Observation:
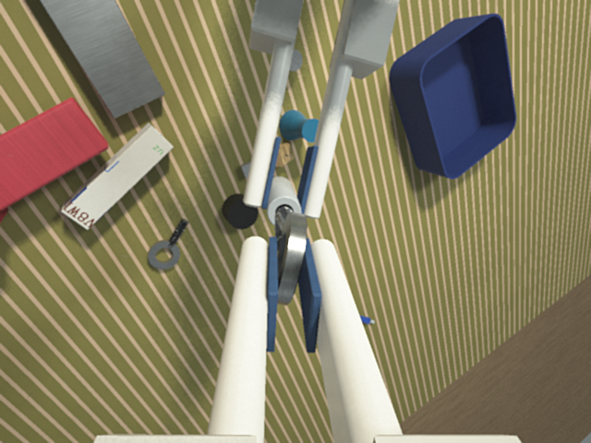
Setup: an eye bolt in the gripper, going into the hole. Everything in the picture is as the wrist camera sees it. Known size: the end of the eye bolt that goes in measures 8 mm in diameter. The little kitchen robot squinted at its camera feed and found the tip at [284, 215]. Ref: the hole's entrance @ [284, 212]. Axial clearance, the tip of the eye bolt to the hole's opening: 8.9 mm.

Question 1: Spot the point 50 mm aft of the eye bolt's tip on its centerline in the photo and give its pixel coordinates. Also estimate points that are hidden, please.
[289, 276]

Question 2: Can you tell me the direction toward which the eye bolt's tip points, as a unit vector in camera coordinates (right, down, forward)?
[-0.06, -0.36, 0.93]

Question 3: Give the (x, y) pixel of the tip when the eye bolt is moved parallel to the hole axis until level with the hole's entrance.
[282, 208]

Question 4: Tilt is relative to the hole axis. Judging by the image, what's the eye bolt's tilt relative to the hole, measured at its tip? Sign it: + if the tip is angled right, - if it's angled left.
3°

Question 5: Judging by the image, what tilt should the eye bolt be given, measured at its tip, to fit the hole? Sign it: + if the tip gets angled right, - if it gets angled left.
-3°
